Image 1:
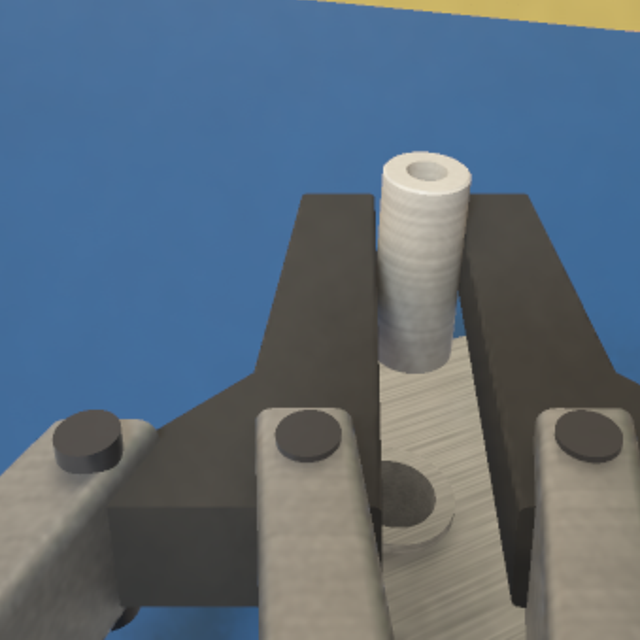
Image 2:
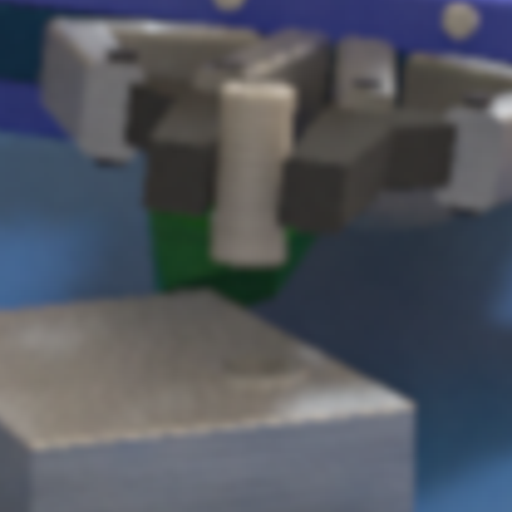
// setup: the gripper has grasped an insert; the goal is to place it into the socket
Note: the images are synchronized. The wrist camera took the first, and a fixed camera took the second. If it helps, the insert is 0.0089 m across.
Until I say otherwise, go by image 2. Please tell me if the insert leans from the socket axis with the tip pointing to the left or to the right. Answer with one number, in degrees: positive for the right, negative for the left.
-4
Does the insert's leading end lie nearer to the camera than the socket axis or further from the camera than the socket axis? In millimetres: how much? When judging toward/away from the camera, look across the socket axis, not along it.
5.2 mm nearer
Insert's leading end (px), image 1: [410, 346]
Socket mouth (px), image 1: [392, 492]
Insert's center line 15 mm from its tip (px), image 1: [421, 229]
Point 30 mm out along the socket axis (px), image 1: [433, 259]
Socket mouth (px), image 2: [255, 366]
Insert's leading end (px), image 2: [247, 257]
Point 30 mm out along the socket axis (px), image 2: [253, 139]
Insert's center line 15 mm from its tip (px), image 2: [254, 141]
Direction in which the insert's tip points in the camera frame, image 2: [-0.04, 0.97, 0.22]
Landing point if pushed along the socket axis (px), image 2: [248, 375]
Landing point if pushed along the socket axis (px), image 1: [391, 458]
